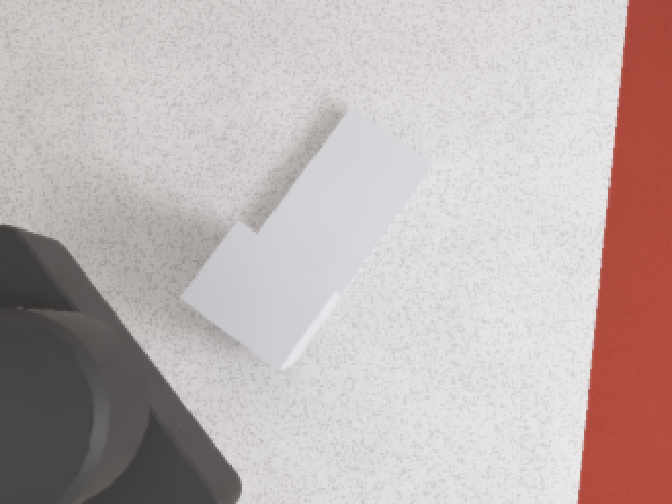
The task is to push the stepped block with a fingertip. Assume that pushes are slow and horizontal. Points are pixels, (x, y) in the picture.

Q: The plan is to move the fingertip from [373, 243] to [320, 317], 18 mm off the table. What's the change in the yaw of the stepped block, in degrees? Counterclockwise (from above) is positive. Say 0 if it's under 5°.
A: -23

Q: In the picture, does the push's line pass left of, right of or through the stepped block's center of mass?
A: Right of it

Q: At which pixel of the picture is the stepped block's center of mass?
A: [287, 273]

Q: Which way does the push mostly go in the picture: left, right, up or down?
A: down
